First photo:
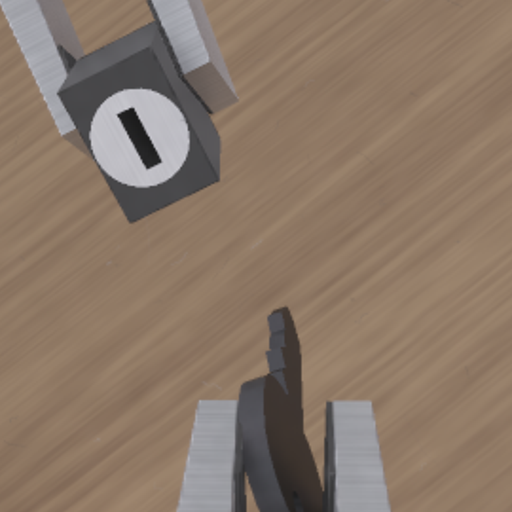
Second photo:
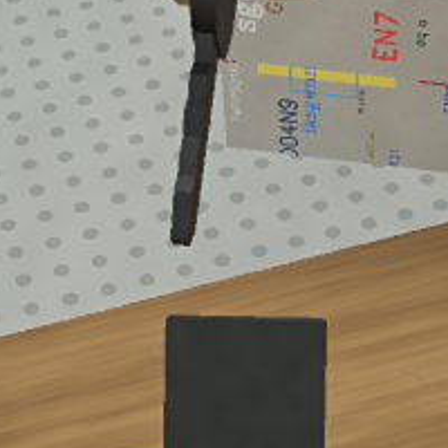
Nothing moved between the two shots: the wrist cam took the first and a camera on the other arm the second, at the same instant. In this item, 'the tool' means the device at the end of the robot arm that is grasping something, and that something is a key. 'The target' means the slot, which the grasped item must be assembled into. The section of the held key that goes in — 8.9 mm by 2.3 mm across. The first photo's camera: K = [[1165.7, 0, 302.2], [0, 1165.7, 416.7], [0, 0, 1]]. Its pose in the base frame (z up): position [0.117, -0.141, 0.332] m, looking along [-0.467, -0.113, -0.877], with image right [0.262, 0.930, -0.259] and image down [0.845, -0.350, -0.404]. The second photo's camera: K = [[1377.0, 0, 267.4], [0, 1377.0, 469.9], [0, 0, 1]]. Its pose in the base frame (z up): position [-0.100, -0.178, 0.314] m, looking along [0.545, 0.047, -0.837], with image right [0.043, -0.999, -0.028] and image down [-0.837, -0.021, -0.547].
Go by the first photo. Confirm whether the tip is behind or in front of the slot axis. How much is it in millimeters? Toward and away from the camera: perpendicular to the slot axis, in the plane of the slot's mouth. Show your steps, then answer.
The first photo: tip at [283, 315], slot at [139, 138]
The second photo: tip at [180, 242], slot at [246, 322]
Let g be the gap along the axis, d the offset away from the first photo's camera, and s the offset to the right in the first photo
s ≈ 22.5 mm
In the first photo it looks 19.1 mm out along the axis: 0.24 g + 0.94 d - 0.25 s = 19.1
In the second photo it looks 10.0 mm out along the axis: 1.0 g - 0.05 d - 0.03 s = 10.0
Solving: g = 11.8 mm, d = 23.3 mm
Answer: 23.3 mm behind
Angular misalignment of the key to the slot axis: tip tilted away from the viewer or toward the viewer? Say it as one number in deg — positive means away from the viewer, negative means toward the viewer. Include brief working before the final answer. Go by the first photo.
Tip at [283, 315]
30 mm back along its center line: [284, 434]
If it were straight, that would be at [293, 400]
The difference has a component of 35.6 px away from the viewer
At about 6.8 px/mm, that's 35.6 / 6.8 = 5.2 mm
Its rear end leans asin(5.2 / 30) = 10° that way, so its tip points toward the viewer
Answer: -10
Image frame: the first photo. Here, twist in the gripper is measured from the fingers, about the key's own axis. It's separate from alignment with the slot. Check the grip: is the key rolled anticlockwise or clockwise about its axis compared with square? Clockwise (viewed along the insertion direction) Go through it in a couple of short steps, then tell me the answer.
Across its tip, its midline runs from [276, 317] to [290, 312]
Square in the fingers, that would run from [275, 315] to [290, 315]
So it's rolled about 21° anticlockwise
Answer: Anticlockwise
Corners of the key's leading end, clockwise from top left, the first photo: [273, 310], [287, 305], [293, 319], [279, 324]
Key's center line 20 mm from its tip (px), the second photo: [200, 92]
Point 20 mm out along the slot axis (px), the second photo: [249, 132]
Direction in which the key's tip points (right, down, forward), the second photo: [-0.12, 0.99, -0.10]
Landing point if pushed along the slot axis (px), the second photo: [178, 336]
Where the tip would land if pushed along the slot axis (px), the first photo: [279, 287]
